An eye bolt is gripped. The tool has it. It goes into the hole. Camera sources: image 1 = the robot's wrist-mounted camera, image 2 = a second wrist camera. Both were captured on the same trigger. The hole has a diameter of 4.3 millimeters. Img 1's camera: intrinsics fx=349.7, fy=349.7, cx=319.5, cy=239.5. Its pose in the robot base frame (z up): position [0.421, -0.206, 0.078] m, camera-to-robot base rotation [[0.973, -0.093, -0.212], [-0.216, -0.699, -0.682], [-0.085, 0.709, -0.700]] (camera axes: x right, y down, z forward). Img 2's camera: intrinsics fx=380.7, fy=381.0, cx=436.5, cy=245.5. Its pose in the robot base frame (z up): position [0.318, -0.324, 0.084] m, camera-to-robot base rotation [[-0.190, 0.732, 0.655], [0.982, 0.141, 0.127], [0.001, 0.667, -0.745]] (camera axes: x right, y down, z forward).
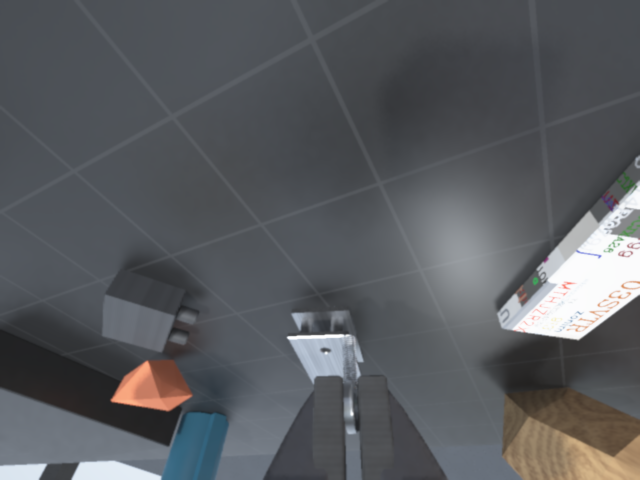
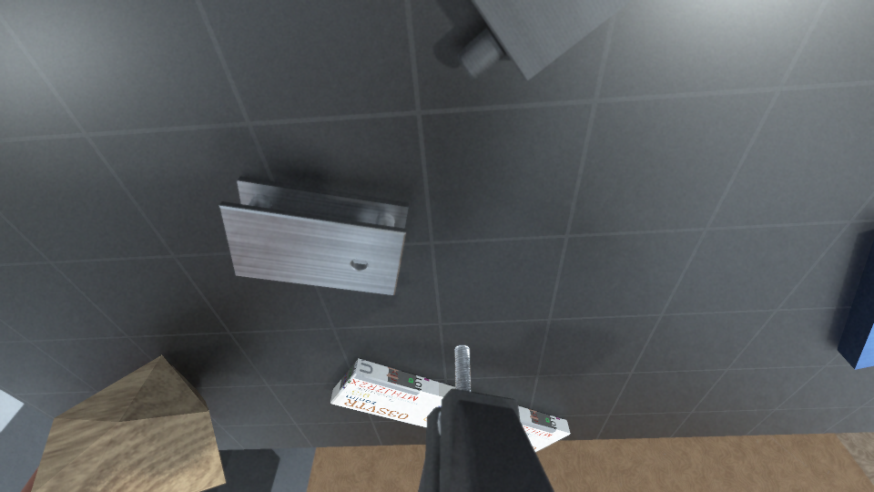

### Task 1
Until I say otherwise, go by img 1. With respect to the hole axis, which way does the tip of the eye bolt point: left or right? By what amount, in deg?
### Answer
3.6° left

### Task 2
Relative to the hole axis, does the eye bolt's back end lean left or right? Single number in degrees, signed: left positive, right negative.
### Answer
-3.6

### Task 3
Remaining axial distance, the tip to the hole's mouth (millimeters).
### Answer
12.1 mm

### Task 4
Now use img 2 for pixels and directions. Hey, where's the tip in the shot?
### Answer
(462, 348)

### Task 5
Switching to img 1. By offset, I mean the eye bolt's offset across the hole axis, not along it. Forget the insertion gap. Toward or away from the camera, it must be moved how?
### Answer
Away from the camera

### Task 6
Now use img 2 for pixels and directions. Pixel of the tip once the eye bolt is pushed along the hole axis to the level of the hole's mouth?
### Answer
(460, 312)

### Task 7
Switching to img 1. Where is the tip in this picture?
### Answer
(348, 338)

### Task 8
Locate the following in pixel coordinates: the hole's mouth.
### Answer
(325, 350)

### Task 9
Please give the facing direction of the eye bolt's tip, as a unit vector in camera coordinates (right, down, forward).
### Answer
[0.02, -0.71, 0.70]

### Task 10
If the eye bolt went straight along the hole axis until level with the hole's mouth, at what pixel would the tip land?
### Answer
(349, 304)

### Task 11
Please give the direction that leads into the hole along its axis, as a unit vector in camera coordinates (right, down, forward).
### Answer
[0.08, -0.71, 0.70]

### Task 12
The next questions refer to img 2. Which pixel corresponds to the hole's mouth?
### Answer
(359, 264)

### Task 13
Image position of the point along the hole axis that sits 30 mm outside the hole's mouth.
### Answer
(336, 369)

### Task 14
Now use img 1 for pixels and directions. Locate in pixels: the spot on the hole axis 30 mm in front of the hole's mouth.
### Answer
(318, 434)

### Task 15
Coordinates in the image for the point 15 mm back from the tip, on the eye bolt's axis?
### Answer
(350, 388)

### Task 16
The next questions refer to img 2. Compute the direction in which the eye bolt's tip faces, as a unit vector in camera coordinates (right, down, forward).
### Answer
[0.02, -0.71, 0.70]
